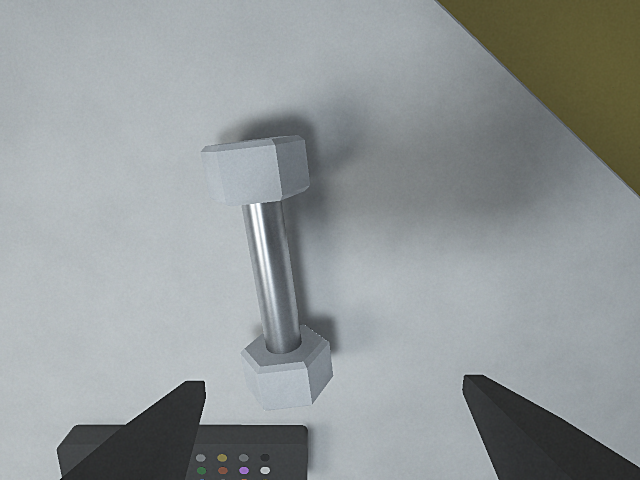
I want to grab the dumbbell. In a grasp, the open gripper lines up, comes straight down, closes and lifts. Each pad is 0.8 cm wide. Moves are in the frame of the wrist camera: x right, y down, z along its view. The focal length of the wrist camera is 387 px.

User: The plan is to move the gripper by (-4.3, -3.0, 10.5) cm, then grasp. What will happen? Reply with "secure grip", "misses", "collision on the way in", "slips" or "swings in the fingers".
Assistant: secure grip

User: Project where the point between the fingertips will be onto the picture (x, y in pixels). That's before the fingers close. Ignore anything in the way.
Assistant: (263, 279)

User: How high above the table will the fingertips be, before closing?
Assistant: 1.9 cm

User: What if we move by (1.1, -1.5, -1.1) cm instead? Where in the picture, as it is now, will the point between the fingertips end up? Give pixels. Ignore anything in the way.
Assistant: (368, 354)

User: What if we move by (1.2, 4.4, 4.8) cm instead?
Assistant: (355, 437)
